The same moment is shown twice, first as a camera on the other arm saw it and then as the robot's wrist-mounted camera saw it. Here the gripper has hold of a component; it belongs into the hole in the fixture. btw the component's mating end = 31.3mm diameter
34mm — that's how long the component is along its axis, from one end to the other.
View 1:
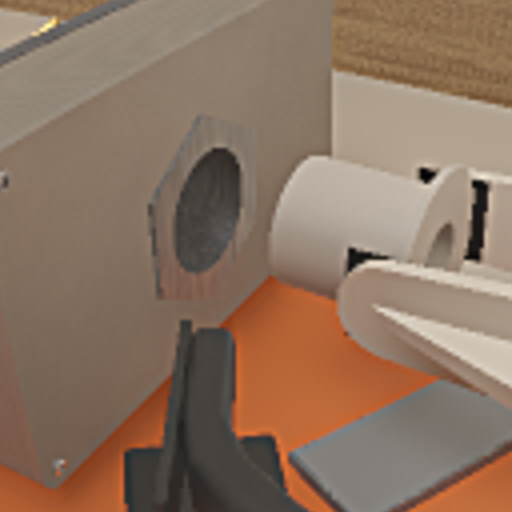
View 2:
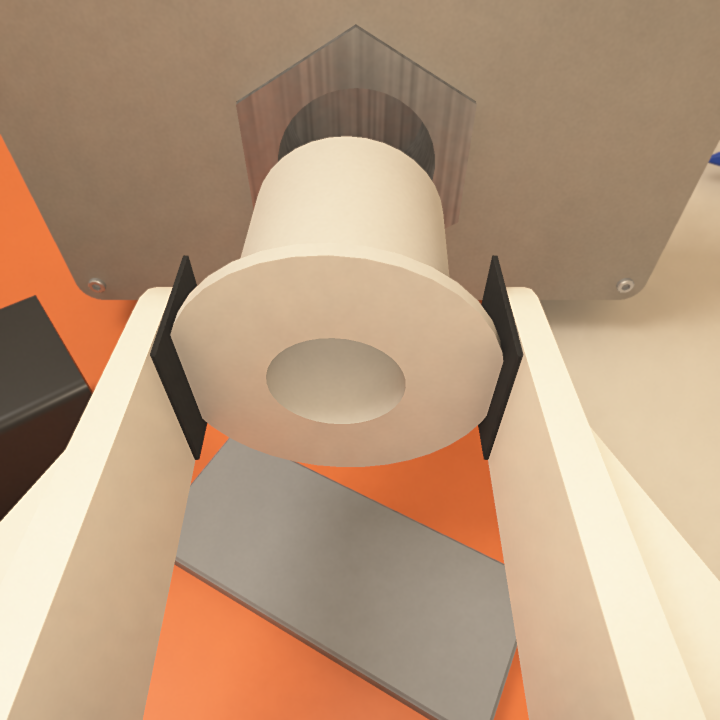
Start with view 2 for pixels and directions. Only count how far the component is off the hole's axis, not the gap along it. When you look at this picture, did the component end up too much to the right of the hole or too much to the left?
left
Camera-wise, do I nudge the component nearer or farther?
farther
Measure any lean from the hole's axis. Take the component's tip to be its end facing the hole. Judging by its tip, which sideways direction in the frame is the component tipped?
Right
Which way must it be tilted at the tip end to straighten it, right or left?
left
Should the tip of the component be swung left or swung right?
It should be swung left.
